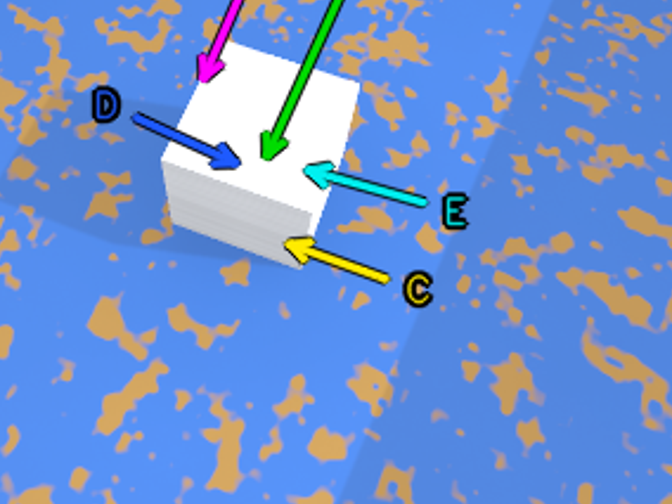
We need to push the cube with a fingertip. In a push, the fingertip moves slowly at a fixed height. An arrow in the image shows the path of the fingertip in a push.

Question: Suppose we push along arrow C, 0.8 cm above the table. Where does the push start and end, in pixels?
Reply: From (385, 279) to (289, 244)

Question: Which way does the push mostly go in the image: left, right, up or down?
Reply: left

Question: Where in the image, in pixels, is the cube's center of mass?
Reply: (261, 156)

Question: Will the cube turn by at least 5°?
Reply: Yes.
